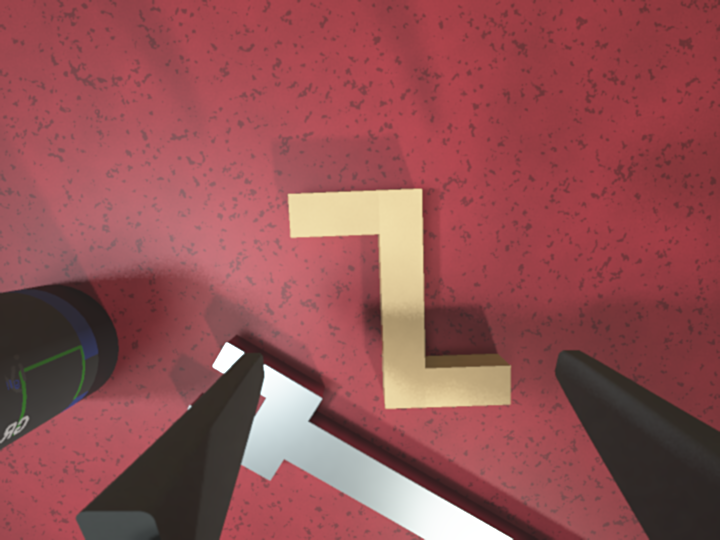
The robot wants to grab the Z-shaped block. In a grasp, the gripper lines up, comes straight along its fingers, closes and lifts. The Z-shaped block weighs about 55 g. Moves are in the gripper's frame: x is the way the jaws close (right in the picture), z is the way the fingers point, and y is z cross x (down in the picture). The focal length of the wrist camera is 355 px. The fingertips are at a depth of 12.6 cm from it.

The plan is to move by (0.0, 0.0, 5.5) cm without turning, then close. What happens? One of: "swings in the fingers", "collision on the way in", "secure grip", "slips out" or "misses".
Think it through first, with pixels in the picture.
Open fingertips: (291, 296) and (499, 294)
Their height above the table: 0.8 cm
Way in: clear.
The fingers overlap it by 1.1 cm from their tips.
Width at the pads: 1.9 cm
Once gripped, the pads press on it head-on.
Weight: about 55 g
Center of mass: (401, 299)
The pads can hold that.
Answer: secure grip

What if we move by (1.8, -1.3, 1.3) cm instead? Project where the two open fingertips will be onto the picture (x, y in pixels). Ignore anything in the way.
(317, 313) and (594, 310)

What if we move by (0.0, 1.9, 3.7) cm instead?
(288, 350) and (508, 348)

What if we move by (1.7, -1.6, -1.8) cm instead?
(299, 355) and (657, 352)

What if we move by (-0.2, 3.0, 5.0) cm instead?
(292, 354) and (492, 352)
